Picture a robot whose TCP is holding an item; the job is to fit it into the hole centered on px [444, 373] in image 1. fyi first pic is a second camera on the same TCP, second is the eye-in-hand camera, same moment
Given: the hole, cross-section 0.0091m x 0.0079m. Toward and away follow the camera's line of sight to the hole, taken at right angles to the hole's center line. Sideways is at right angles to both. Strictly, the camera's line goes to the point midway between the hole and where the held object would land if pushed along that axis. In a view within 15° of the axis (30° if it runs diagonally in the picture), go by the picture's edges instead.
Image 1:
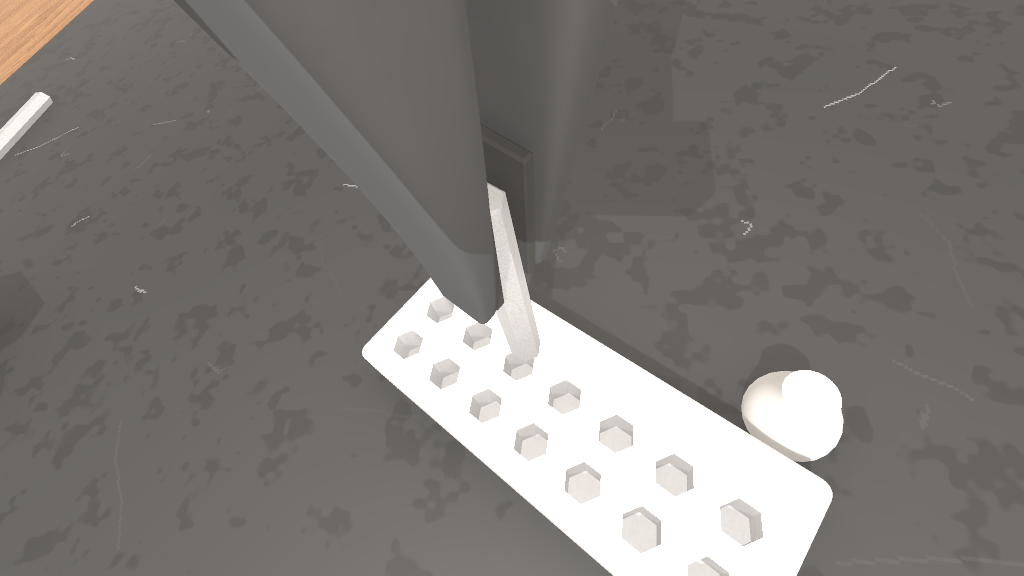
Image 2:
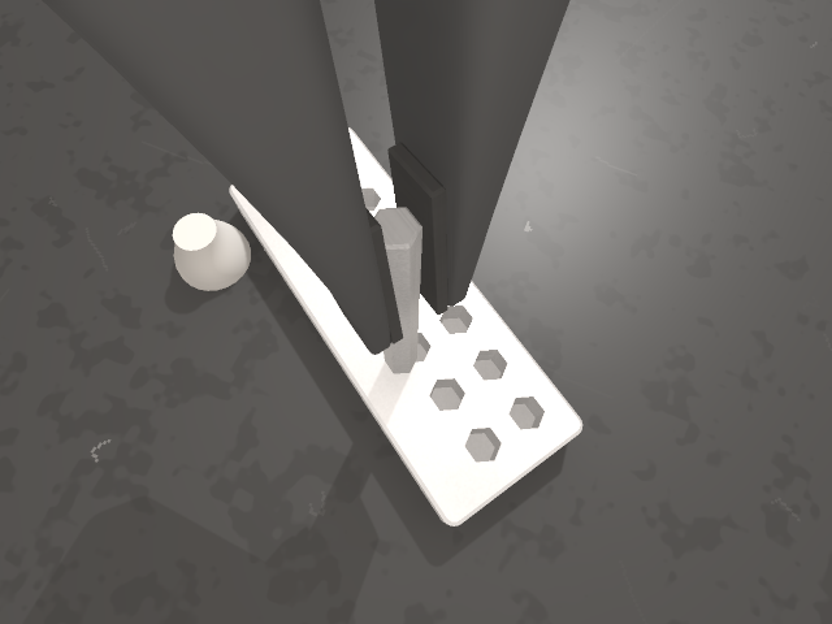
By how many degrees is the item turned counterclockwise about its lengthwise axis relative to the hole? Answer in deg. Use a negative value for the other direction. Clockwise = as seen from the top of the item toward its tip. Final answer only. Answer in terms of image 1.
-0.3
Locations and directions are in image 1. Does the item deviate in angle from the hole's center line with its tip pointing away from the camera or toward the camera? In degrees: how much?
Away, 2.9°
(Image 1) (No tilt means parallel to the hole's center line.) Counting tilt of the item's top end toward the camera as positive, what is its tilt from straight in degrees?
2.9°
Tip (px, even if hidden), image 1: (526, 348)
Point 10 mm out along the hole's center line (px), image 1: (433, 358)
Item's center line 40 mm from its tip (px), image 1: (502, 272)
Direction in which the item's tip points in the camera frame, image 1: [0.15, 0.50, 0.85]
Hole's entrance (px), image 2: (490, 364)
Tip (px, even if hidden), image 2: (400, 360)
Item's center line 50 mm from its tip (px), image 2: (396, 266)
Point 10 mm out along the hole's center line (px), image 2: (497, 353)
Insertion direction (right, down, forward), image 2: [-0.02, 0.36, 0.93]
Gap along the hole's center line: 0.3 mm
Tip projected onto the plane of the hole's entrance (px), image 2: (400, 360)
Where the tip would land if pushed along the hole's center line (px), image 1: (526, 348)
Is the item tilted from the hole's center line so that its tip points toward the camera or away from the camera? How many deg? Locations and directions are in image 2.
Toward, 2.6°
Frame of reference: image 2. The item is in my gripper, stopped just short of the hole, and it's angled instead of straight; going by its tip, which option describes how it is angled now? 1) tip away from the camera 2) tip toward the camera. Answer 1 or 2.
2
